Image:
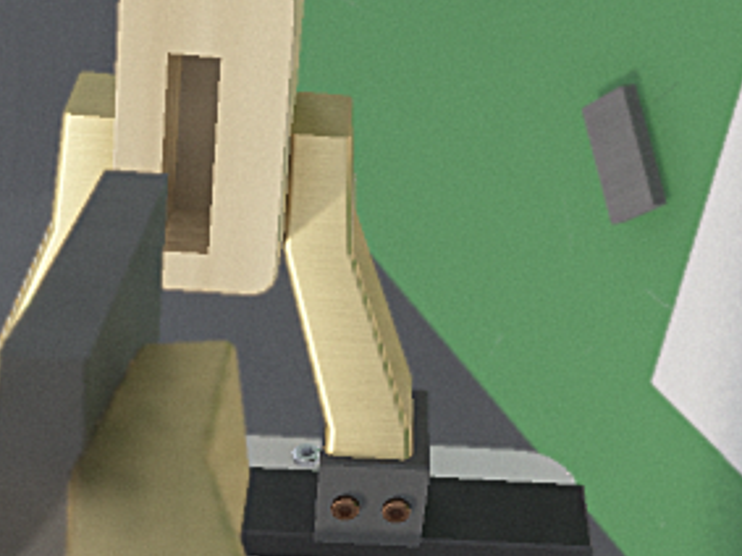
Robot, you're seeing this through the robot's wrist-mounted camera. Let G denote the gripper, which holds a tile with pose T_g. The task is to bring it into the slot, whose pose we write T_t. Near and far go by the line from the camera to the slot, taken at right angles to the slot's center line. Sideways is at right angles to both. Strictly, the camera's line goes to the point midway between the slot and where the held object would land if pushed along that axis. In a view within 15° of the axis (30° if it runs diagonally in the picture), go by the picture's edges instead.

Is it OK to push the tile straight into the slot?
Yes. It's lined up and straight, so push it straight in.

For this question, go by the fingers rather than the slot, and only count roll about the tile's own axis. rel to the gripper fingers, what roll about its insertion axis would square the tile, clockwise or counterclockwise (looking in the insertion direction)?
counterclockwise

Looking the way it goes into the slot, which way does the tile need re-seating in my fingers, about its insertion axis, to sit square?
Counterclockwise
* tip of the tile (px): (130, 296)
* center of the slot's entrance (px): (188, 155)
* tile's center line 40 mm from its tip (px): (49, 494)
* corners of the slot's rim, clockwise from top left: (167, 52), (221, 57), (208, 254), (157, 250)
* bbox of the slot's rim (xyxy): [157, 52, 221, 254]
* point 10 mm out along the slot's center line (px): (179, 178)
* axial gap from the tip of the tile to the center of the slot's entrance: 0.0499 m
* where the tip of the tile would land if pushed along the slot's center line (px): (188, 155)
